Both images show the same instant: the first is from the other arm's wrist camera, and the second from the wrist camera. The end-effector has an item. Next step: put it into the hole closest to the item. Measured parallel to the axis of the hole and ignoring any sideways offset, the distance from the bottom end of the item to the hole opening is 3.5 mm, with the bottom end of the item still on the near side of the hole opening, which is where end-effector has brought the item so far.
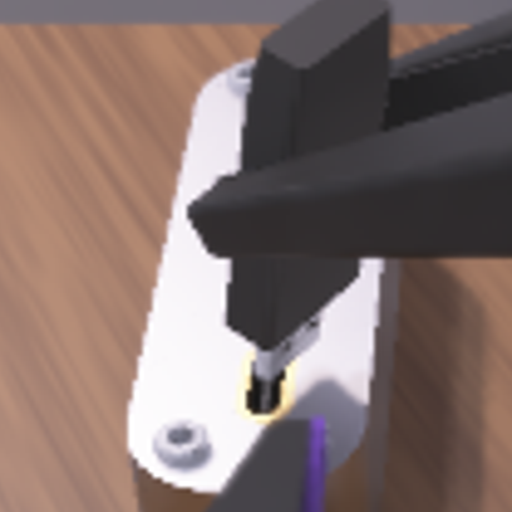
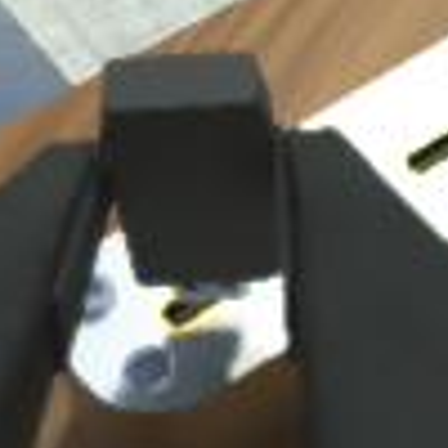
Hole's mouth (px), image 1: (266, 383)
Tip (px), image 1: (285, 353)
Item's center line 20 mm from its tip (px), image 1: (305, 197)
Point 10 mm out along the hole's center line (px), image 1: (257, 300)
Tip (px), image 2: (212, 290)
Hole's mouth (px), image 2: (202, 297)
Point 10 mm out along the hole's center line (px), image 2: (194, 237)
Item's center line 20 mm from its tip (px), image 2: (197, 195)
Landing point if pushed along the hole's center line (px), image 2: (214, 310)
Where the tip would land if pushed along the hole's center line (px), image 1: (288, 382)

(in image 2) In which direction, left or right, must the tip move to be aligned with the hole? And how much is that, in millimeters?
1 mm left

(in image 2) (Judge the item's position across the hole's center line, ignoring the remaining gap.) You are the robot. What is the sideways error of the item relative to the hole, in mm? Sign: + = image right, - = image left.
+1 mm

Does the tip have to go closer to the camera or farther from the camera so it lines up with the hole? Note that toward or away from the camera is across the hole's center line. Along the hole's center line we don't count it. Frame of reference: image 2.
Farther

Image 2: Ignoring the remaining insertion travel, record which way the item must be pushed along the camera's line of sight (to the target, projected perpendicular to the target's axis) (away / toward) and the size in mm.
Away, 2 mm

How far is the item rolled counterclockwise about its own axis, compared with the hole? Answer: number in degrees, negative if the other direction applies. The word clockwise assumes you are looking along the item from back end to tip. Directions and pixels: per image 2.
-34

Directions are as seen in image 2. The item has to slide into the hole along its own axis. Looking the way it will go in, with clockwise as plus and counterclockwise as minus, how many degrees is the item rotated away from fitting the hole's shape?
+34°

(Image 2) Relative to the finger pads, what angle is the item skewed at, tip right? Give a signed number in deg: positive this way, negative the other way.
0

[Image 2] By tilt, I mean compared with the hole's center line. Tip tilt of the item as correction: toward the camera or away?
As correction, the tip should be tilted 11° toward the camera.
